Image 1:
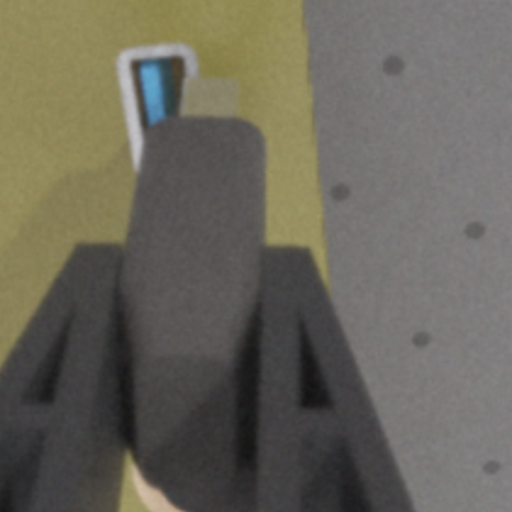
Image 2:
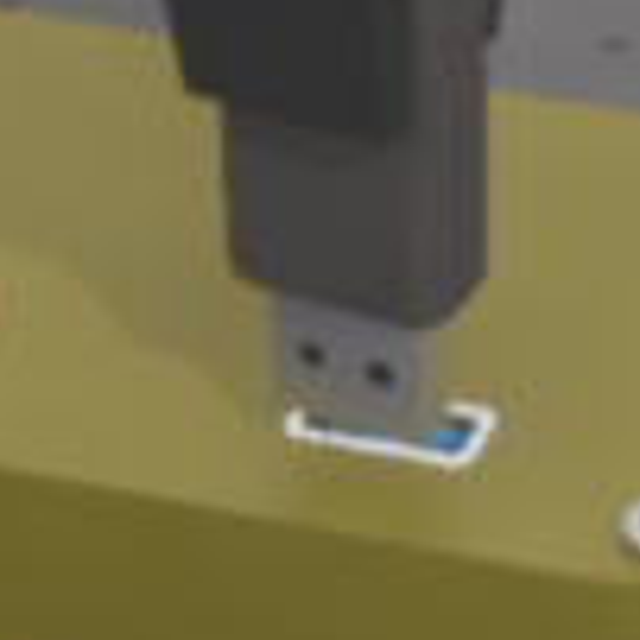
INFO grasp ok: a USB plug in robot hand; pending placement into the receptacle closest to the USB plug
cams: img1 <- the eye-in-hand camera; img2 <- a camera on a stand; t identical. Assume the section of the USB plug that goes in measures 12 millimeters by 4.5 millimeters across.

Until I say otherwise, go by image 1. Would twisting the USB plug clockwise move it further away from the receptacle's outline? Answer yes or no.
Yes
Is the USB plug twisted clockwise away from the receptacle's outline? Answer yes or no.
Yes
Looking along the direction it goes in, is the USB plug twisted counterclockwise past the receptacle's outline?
No.
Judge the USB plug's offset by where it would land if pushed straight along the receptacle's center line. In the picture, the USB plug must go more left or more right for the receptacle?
More left
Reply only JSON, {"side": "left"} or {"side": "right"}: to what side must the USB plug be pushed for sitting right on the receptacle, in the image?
{"side": "left"}
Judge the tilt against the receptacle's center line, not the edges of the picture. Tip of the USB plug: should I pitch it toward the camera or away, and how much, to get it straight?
Toward, 2°
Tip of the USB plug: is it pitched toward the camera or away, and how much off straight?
Away, 2°
